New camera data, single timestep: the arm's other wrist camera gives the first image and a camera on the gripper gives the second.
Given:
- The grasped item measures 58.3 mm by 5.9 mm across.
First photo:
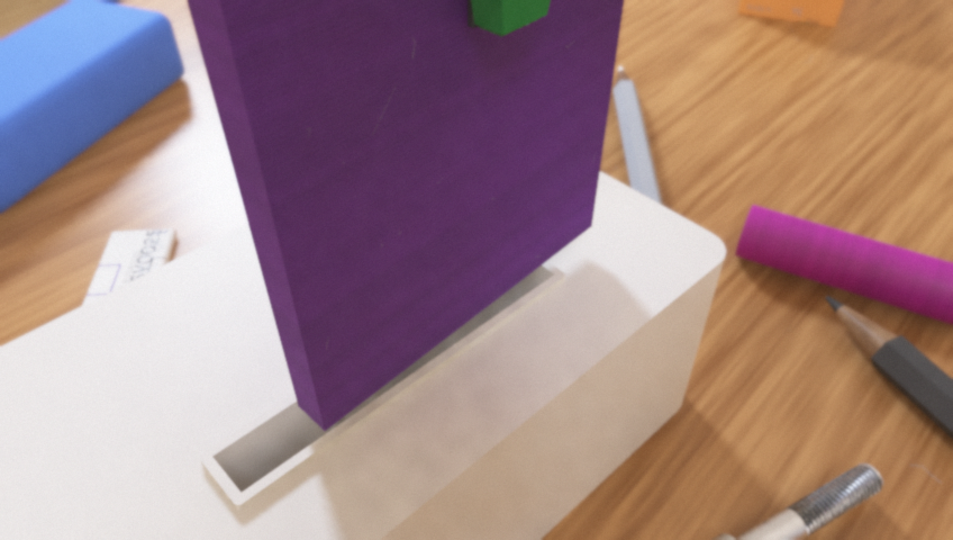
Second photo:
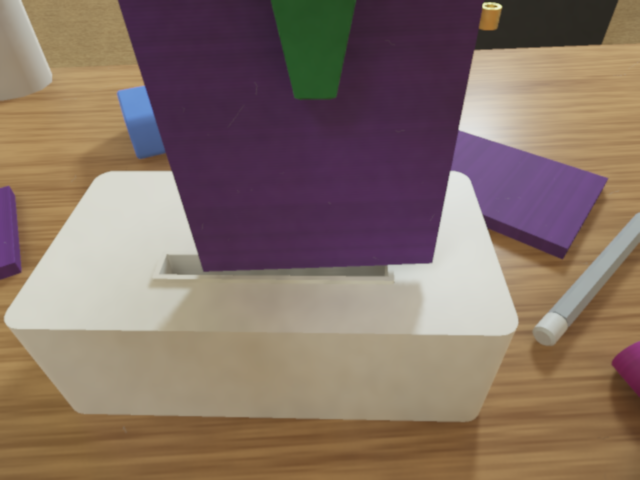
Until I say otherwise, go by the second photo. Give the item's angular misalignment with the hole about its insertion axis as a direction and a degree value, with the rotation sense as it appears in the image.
anticlockwise 3 deg
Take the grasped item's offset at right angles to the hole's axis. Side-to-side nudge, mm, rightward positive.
-11.4 mm
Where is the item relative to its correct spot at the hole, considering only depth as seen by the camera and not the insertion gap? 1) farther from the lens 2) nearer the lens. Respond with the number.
2
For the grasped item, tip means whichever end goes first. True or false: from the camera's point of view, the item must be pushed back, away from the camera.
True
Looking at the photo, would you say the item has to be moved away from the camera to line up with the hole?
Yes
